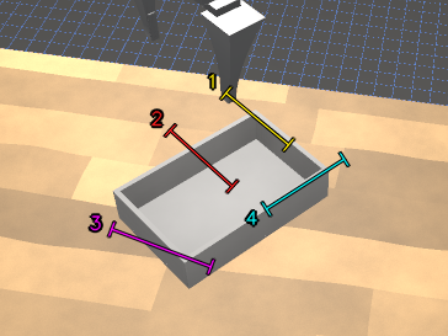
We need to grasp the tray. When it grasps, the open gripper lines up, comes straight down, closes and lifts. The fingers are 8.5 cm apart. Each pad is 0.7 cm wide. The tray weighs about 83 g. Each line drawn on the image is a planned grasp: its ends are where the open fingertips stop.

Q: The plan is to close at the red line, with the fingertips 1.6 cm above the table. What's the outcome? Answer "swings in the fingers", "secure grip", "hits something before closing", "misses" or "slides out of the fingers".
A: secure grip
